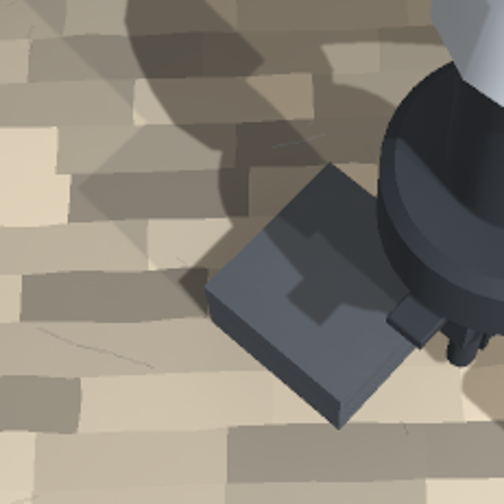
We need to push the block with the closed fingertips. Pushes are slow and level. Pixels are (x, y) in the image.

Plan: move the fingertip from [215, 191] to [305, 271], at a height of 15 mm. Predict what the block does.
It slides along with almost no turn.
